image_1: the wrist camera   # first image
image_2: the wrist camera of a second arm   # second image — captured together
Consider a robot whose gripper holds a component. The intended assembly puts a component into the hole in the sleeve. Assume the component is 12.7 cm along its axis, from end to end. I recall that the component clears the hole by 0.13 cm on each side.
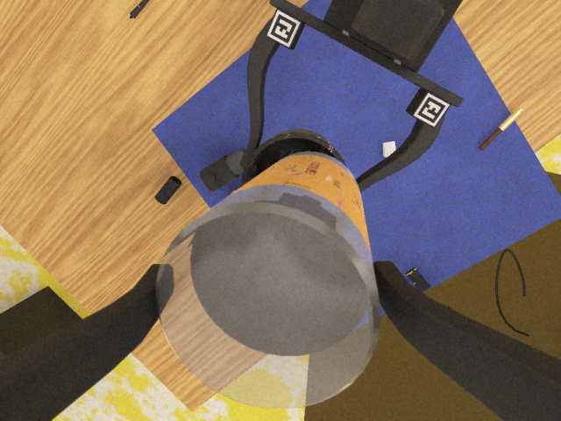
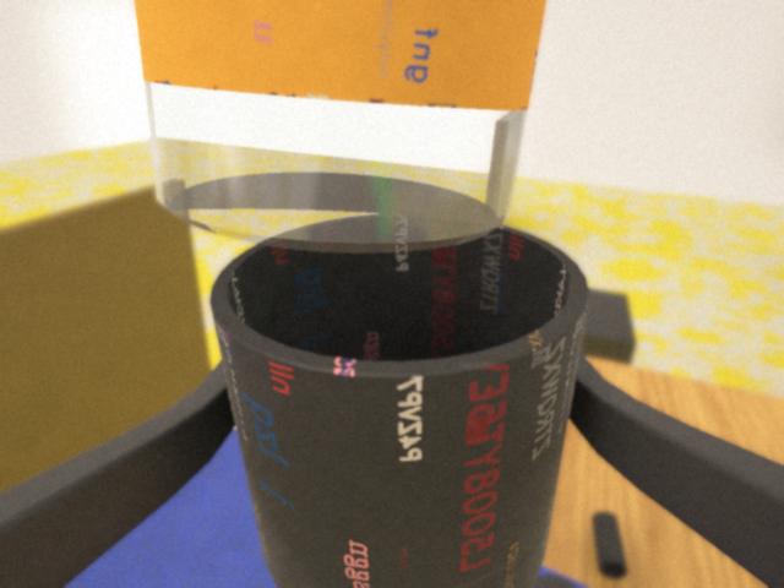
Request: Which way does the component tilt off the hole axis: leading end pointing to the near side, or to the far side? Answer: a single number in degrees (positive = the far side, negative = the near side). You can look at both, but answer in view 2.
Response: -3

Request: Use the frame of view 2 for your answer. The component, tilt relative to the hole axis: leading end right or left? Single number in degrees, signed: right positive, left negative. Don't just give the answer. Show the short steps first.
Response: Leading end at [341, 201]
30 mm back along its center line: [346, 23]
If it were straight, that would be at [328, 22]
The difference has a component of 18.3 px right
At about 6.09 px/mm, that's 18.3 / 6.09 = 3.0 mm
Its tail end leans asin(3.0 / 30) = 6° that way, so its leading end points left
Answer: -6
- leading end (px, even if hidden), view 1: [309, 202]
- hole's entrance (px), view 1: [295, 188]
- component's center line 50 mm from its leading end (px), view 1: [298, 227]
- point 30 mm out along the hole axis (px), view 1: [293, 199]
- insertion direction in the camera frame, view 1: [0.06, -0.24, 0.97]
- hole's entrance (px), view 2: [398, 266]
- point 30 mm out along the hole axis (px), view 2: [394, 108]
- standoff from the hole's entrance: 13.6 mm
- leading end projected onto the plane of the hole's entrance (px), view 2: [346, 266]
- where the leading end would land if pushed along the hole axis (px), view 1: [308, 197]
